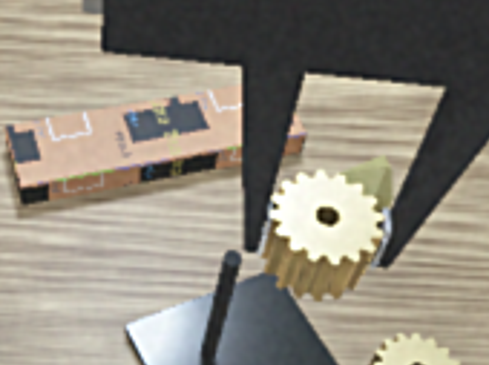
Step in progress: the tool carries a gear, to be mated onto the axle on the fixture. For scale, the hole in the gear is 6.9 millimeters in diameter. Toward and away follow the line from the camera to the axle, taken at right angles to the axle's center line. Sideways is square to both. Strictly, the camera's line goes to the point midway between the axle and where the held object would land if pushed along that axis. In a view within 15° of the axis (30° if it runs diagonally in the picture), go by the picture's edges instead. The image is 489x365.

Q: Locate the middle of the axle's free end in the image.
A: x=232, y=257

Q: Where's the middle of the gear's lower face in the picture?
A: x=311, y=256

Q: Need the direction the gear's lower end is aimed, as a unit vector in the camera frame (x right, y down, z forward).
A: [-0.02, 0.58, 0.81]

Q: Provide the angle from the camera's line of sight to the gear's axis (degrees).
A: 35 deg

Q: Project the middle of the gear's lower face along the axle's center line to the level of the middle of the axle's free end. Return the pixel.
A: x=301, y=282

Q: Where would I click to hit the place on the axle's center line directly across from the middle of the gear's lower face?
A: x=239, y=230

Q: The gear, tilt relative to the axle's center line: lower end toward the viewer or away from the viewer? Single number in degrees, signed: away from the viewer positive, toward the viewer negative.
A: 2

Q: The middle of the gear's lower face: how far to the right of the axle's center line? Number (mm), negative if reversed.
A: 21
